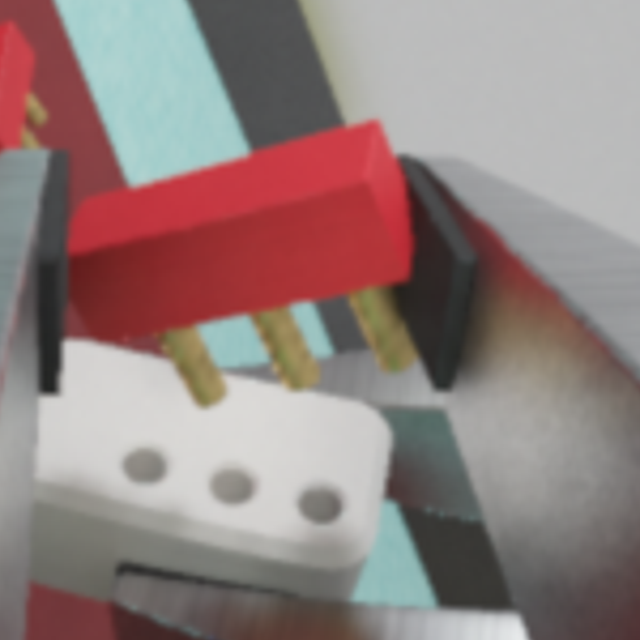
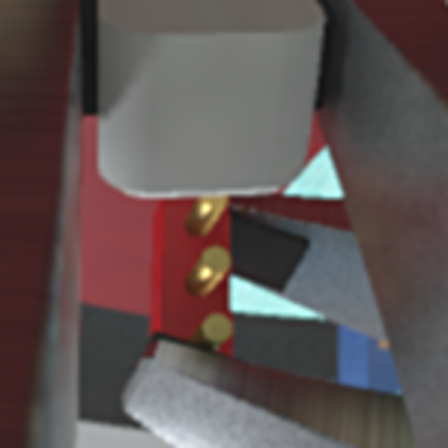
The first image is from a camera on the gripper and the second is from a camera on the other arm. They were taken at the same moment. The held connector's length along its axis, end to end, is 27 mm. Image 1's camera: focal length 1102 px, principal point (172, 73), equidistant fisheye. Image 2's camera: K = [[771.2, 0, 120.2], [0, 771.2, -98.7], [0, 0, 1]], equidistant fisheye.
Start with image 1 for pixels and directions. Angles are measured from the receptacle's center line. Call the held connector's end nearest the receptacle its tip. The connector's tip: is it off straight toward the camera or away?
Toward, by 9°.

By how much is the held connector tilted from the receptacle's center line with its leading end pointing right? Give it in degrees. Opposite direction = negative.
30

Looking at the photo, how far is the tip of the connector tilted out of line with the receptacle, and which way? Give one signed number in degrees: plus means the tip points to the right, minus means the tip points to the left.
30°

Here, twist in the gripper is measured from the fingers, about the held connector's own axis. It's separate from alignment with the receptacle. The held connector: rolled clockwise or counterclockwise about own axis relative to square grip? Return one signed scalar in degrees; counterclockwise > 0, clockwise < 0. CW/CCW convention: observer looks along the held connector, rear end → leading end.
-19

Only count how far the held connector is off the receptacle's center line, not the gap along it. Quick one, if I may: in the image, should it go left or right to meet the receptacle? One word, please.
left

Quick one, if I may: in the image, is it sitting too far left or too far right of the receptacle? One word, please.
right
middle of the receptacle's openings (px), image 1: (232, 484)
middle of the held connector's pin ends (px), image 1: (302, 379)
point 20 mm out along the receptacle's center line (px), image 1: (248, 390)
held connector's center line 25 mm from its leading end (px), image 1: (219, 208)
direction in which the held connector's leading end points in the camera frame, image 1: [0.41, 0.86, 0.31]
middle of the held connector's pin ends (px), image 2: (216, 259)
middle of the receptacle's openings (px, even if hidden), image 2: (228, 127)
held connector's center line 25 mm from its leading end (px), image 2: (185, 300)
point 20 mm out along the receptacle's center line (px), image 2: (220, 225)
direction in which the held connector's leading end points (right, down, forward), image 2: [0.13, -0.71, -0.70]
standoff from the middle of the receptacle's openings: 22.7 mm
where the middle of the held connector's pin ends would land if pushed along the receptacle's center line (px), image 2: (226, 147)
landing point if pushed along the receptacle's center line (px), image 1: (278, 486)

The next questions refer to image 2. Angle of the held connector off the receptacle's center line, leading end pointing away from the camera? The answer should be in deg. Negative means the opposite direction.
-29

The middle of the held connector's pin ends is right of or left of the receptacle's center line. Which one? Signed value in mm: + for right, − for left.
-0.1

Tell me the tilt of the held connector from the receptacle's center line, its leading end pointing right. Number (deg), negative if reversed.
12

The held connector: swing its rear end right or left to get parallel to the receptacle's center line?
right
